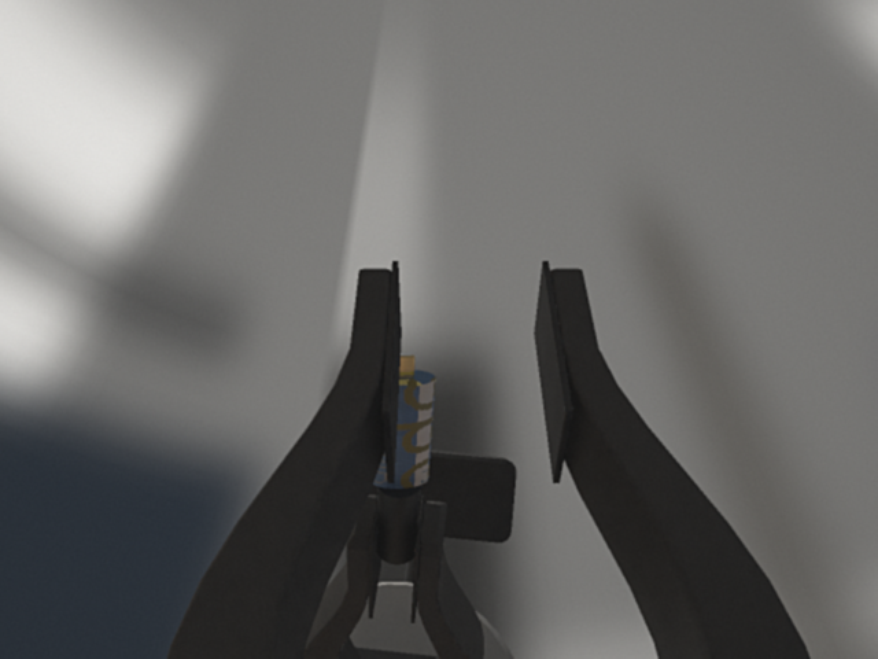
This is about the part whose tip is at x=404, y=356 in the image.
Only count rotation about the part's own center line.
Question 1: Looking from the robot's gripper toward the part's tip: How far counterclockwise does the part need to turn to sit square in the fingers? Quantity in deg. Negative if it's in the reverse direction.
11
